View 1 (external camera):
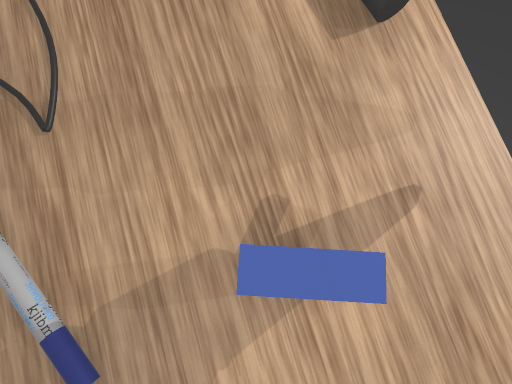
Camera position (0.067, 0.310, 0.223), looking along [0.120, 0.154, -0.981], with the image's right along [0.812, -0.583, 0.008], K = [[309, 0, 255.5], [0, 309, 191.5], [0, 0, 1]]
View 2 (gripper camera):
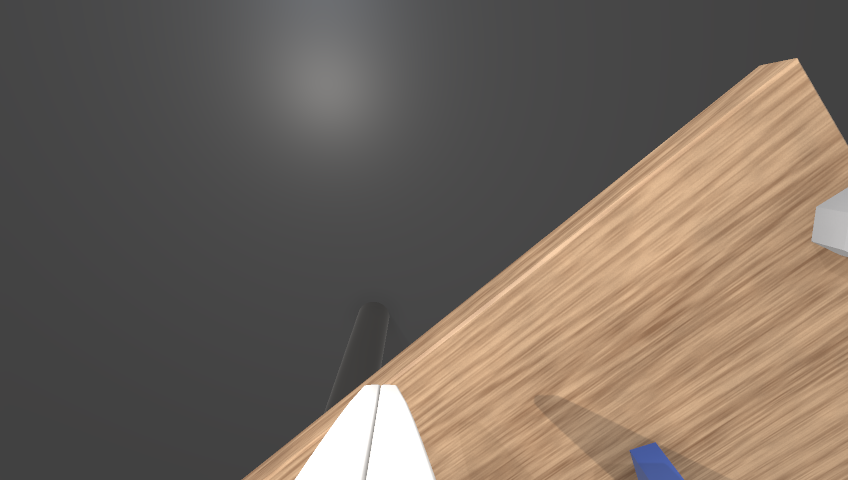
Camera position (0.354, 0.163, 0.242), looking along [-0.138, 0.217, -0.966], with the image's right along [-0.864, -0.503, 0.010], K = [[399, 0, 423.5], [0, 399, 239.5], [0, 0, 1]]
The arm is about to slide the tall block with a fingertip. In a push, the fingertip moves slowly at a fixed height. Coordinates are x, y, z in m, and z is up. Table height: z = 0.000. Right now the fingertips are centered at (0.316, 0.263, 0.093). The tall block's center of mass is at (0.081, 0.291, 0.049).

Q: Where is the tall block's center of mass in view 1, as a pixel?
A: (295, 267)
